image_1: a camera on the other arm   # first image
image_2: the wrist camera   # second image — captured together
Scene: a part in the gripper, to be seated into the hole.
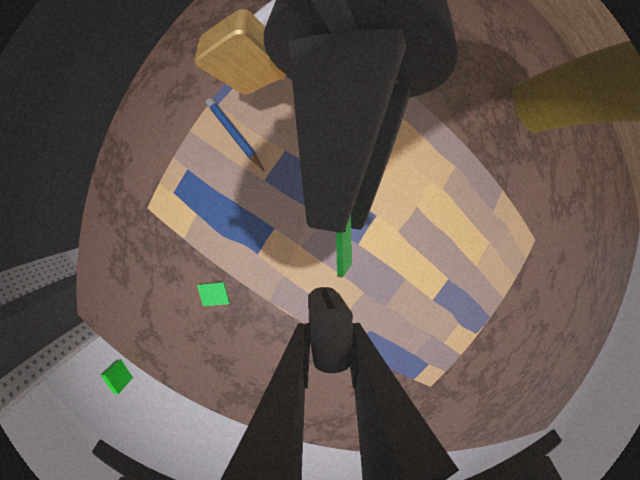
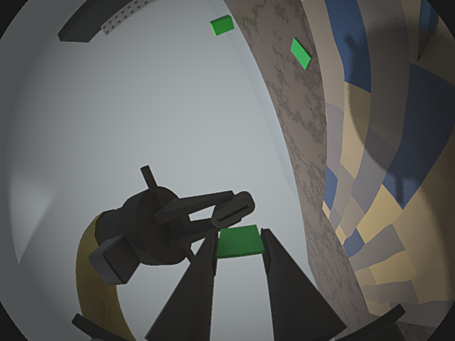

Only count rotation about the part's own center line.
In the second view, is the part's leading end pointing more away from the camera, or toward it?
Away
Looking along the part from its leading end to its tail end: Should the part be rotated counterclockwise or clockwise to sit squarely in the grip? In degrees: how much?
Counterclockwise, 7 degrees
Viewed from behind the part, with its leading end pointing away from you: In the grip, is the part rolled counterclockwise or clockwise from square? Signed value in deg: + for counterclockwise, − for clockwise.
7
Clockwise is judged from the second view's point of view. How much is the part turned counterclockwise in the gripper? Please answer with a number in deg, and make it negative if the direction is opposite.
7
